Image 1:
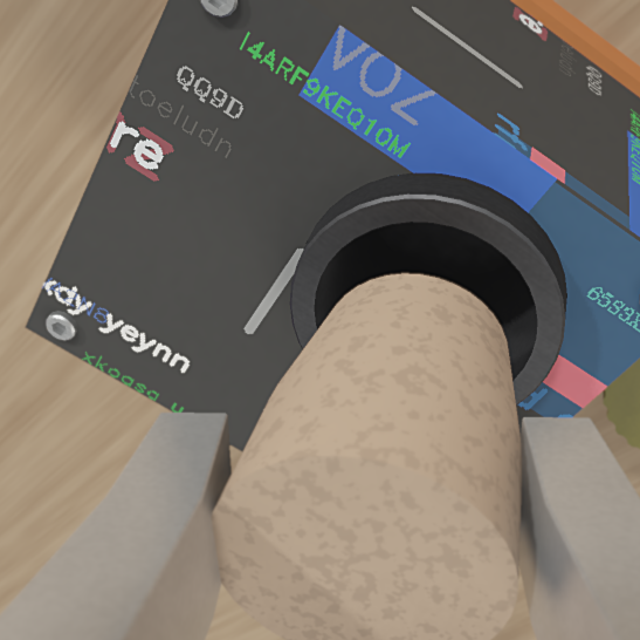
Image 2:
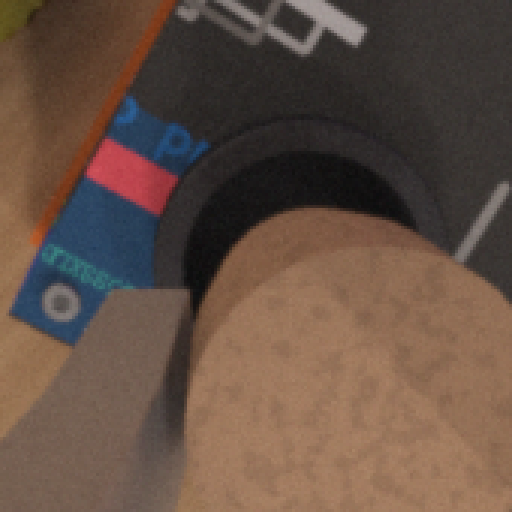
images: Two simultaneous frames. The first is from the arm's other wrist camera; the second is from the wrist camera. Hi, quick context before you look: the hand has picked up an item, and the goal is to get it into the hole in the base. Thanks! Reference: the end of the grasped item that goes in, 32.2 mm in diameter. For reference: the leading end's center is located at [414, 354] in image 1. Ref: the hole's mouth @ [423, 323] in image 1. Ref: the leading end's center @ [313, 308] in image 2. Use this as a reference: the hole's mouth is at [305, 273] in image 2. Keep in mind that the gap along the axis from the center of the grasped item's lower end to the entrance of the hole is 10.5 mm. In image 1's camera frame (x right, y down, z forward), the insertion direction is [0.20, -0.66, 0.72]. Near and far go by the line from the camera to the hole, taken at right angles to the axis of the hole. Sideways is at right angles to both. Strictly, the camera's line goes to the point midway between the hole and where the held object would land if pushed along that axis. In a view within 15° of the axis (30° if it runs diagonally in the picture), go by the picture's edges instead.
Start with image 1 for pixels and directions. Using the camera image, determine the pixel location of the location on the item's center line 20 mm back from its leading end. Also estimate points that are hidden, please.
[390, 451]
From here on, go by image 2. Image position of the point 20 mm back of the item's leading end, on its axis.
[337, 358]
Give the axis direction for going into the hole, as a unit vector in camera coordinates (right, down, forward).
[-0.15, -0.29, 0.94]
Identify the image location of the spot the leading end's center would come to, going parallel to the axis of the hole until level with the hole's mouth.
[303, 287]
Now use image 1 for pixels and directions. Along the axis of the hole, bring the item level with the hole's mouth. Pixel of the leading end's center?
[425, 312]
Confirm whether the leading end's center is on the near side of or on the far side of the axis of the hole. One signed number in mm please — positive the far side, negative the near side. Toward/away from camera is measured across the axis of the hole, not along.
-2.0
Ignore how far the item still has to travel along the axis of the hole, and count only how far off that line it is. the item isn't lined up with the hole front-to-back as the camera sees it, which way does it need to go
back, away from the camera
